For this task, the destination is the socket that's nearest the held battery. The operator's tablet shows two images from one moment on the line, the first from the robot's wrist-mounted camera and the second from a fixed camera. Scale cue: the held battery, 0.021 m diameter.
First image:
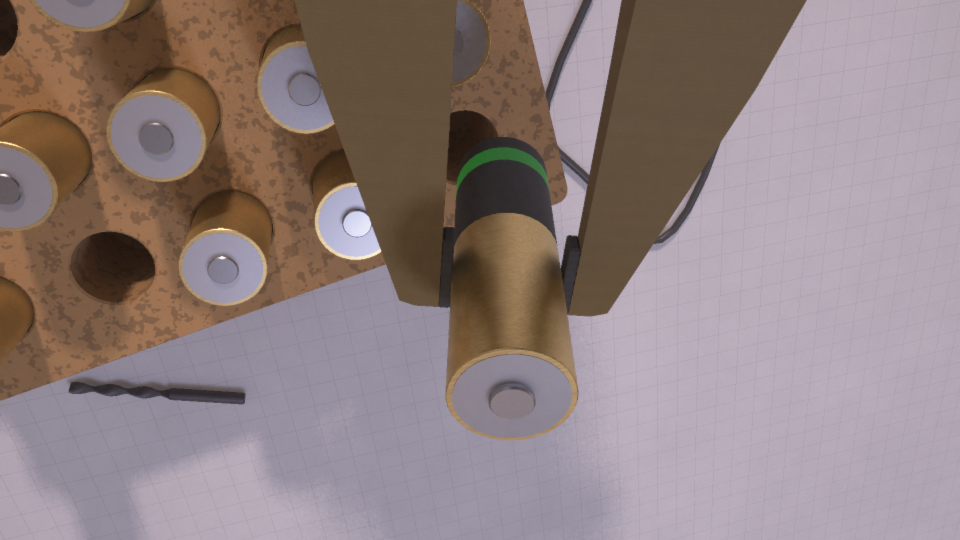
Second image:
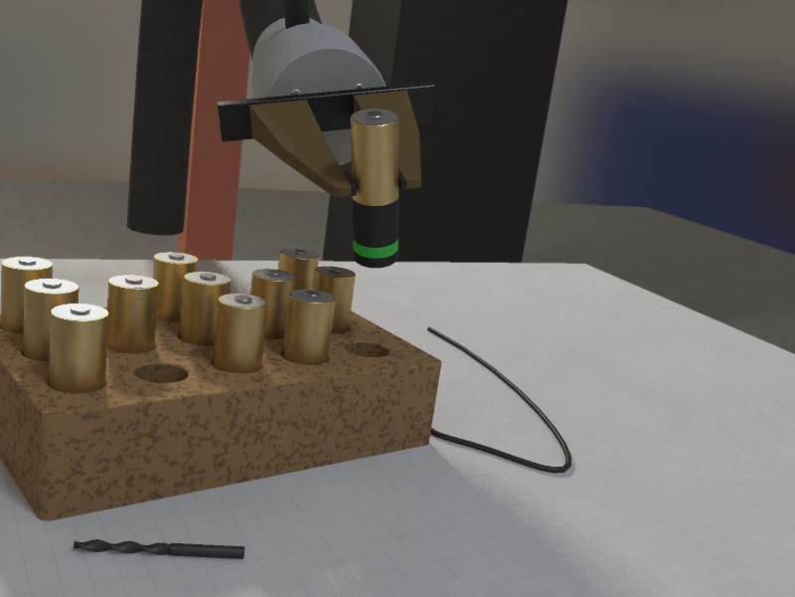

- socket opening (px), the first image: [464, 147]
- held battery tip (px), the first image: [501, 176]
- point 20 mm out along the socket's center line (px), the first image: [478, 167]
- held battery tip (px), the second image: [375, 257]
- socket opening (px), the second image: [367, 348]
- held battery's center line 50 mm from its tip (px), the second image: [374, 159]
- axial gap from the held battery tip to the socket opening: 44.1 mm
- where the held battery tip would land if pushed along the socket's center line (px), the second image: [364, 345]
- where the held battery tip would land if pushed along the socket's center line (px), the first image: [464, 131]

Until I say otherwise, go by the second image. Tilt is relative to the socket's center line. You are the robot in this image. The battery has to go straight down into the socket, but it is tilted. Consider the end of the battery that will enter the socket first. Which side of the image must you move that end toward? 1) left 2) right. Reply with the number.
1

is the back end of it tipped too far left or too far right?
left

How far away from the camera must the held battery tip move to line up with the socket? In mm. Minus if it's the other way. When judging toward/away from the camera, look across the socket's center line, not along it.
-4.5

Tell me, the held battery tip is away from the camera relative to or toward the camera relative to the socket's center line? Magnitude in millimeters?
away, 4.5 mm

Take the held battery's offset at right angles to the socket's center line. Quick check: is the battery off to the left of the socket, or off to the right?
It's off to the left.

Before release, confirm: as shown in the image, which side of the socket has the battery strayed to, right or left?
Left

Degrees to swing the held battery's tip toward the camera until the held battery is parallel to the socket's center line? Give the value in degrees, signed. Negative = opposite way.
16.1

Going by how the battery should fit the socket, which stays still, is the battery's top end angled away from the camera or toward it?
The top end is angled 16.1 degrees toward the camera.

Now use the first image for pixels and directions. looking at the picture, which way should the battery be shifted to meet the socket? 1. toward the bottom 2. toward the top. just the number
1

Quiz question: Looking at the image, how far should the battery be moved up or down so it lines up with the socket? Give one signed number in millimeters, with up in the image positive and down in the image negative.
-4.8 mm
